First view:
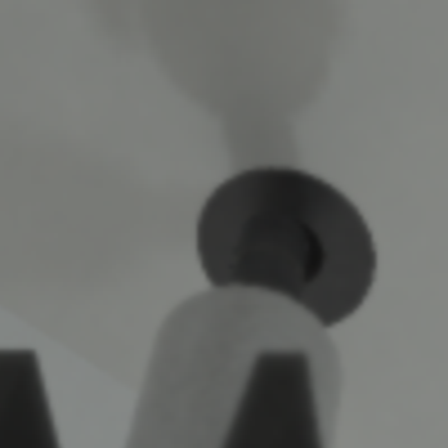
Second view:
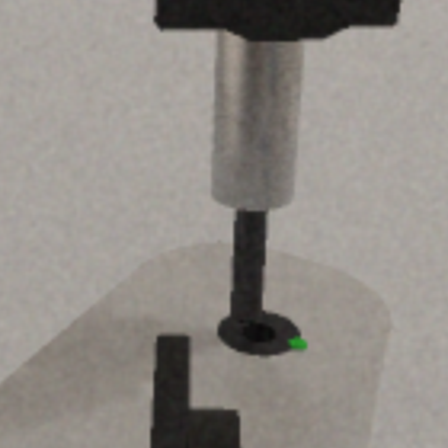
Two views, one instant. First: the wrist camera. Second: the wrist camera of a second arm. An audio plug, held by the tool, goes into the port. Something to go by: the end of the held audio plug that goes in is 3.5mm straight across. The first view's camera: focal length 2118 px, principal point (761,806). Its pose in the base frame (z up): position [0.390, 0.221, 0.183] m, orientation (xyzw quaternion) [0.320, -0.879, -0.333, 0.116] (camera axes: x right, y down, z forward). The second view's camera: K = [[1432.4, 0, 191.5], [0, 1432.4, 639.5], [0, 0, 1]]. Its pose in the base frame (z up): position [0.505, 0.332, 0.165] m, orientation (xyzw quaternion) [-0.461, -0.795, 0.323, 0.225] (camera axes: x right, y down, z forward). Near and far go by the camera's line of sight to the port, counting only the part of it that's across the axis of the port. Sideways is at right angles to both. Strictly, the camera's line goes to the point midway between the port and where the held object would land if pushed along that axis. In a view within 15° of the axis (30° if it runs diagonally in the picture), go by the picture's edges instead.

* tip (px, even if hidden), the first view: (274,238)
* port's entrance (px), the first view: (286,251)
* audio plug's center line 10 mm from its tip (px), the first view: (256,330)
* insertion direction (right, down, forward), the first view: [0.01, -0.66, 0.75]
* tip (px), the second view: (245,318)
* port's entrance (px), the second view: (259,333)
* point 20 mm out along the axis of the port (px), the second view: (277,162)
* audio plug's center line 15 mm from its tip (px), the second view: (252,185)
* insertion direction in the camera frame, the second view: [-0.06, 0.72, 0.69]
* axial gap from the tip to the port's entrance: 2.0 mm
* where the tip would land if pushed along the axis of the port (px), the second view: (244,333)
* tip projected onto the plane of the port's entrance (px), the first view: (281,221)
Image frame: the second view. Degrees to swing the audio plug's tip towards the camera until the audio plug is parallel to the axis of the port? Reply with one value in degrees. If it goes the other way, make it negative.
-5
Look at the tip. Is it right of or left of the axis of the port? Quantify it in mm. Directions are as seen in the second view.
1.6 mm left
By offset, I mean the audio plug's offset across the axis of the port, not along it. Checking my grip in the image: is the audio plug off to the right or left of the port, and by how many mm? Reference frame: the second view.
Left, 1.6 mm
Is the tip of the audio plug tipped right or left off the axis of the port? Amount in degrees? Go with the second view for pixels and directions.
2° right
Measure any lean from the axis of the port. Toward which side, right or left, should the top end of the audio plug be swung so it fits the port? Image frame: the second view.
right
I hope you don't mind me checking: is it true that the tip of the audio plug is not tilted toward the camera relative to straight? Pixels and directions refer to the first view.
Yes
